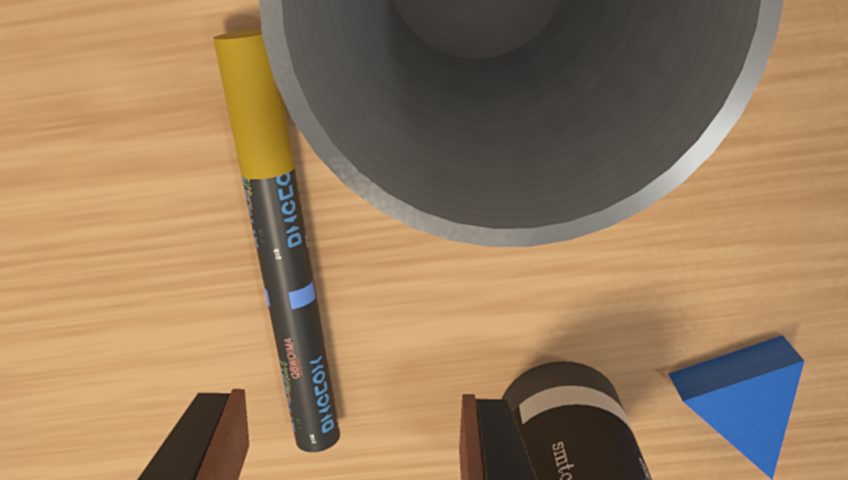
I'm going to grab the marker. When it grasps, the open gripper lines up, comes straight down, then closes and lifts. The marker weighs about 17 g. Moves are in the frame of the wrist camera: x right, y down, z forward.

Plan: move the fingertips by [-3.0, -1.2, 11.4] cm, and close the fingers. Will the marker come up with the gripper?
Yes

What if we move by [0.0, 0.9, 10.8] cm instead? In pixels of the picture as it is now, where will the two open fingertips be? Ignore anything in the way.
[327, 365] and [443, 368]

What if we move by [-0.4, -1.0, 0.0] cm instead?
[225, 360] and [438, 365]

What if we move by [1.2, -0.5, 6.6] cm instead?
[351, 337] and [491, 340]

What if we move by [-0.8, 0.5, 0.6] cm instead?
[212, 438] and [415, 442]

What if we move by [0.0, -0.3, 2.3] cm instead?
[275, 375] and [456, 379]
